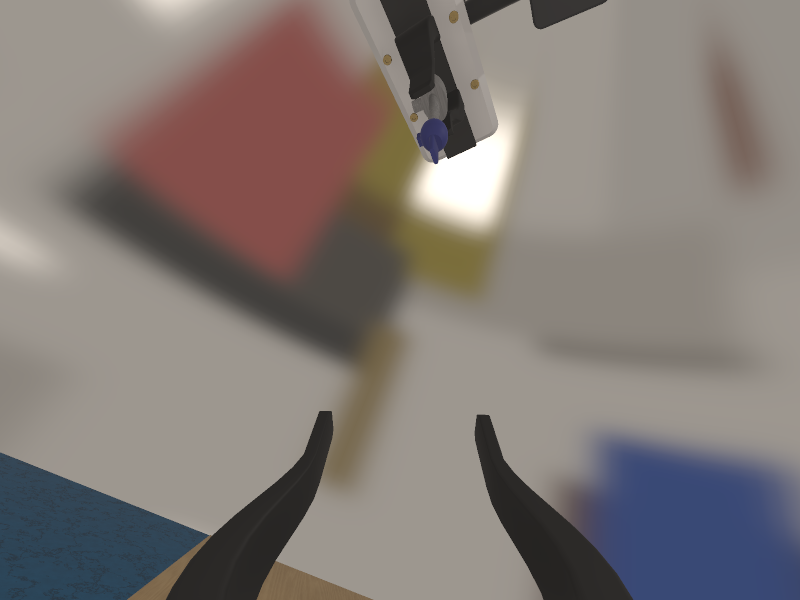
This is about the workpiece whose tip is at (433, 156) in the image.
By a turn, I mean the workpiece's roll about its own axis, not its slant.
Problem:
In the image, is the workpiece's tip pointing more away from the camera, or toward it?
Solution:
toward
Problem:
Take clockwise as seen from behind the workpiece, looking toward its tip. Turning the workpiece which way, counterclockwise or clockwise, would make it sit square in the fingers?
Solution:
clockwise
